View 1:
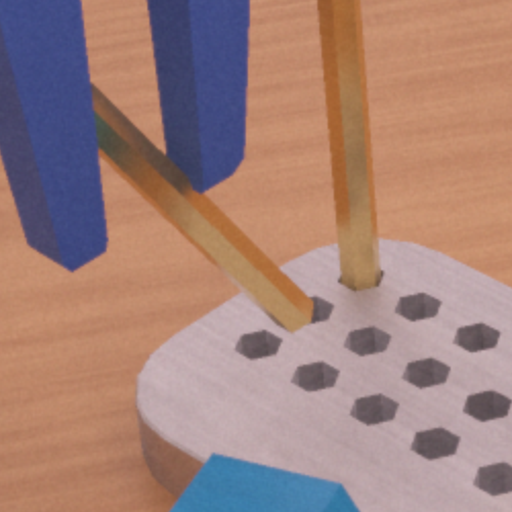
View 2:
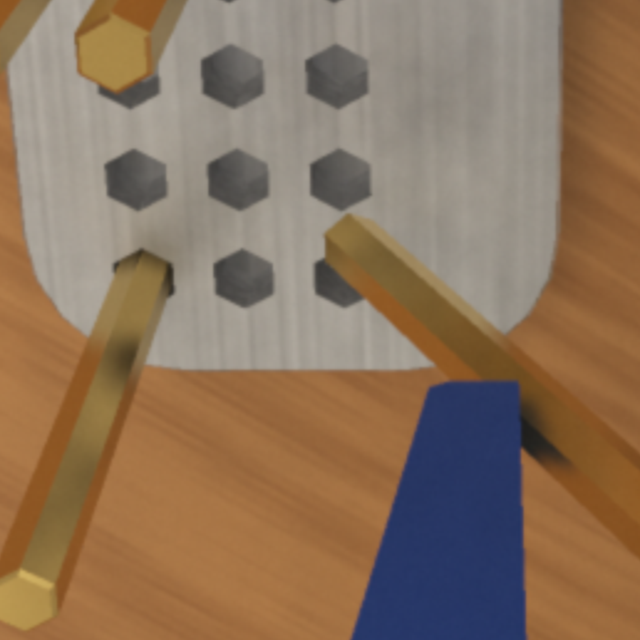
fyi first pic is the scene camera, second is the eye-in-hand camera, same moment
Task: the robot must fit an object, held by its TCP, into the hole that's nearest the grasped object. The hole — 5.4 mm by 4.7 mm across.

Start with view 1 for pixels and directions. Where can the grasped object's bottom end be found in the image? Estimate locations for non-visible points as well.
(296, 315)
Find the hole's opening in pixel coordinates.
(315, 376)
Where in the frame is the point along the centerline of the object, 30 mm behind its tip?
(150, 172)
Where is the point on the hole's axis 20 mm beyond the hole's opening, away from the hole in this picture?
(300, 220)
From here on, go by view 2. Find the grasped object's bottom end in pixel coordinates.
(347, 238)
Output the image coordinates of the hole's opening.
(340, 180)
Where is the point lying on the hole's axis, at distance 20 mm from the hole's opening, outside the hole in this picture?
(316, 310)
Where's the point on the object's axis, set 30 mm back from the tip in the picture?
(578, 449)
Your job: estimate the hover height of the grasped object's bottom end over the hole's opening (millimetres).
8.4 mm
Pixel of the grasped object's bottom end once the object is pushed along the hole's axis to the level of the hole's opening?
(355, 188)
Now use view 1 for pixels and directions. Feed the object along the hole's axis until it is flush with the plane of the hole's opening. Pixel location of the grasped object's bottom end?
(303, 379)
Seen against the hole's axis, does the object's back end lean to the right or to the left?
Left
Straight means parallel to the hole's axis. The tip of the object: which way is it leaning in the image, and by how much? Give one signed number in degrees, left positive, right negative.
-24°
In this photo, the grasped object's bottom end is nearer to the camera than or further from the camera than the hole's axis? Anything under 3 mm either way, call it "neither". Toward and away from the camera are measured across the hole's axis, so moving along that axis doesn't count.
neither
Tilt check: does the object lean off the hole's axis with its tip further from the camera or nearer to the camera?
Further
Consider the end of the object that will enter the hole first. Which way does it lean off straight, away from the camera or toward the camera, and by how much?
Away from the camera, 21°
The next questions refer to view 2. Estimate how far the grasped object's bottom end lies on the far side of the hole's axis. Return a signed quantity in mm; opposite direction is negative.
0.5
